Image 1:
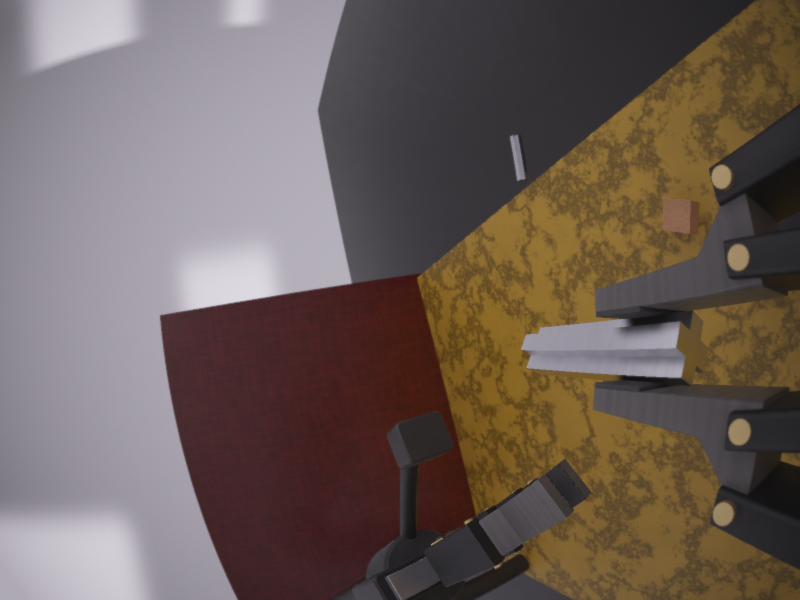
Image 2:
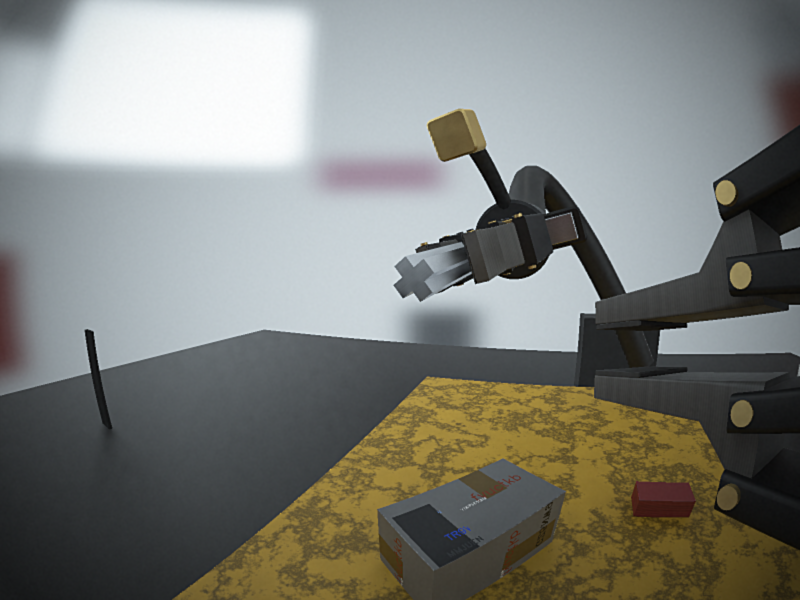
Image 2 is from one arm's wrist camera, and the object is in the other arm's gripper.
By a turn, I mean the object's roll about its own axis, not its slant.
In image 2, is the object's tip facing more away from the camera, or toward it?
Toward
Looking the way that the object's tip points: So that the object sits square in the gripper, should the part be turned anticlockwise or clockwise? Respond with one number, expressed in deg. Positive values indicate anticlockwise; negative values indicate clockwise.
+22
